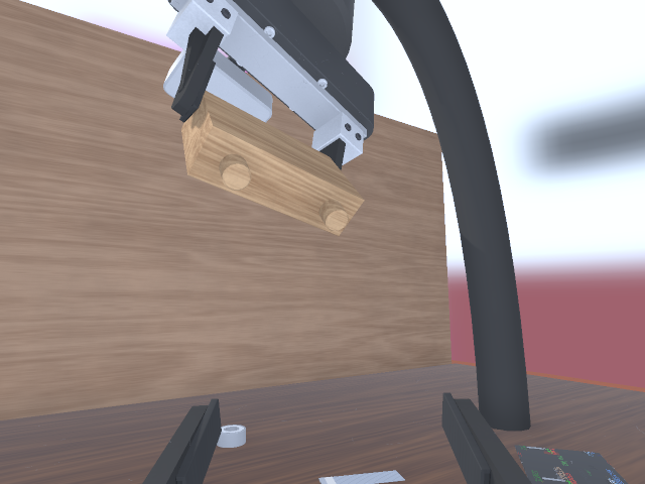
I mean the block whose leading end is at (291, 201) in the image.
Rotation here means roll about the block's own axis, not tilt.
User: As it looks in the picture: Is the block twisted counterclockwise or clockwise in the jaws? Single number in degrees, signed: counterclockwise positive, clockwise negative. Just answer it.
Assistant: 10
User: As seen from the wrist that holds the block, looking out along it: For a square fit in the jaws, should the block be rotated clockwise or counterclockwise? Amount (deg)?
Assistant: 10 degrees counterclockwise
